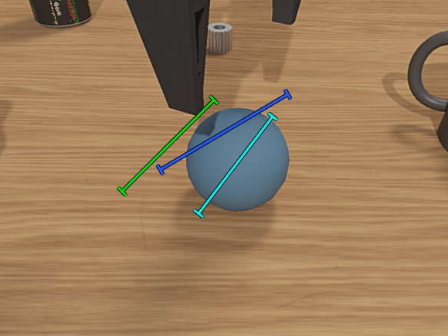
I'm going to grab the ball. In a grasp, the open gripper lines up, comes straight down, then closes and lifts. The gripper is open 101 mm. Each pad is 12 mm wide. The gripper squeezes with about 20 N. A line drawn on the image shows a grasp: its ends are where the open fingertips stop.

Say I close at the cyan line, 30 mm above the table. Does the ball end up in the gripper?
Yes
